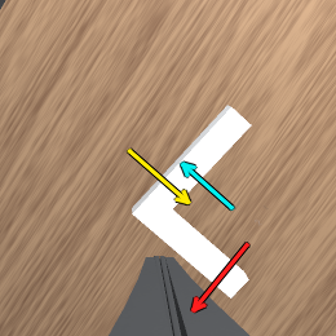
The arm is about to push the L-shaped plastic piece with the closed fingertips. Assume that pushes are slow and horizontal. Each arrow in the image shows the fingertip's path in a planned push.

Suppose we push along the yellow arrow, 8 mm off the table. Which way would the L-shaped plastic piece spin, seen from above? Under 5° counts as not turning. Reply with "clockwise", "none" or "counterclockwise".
none
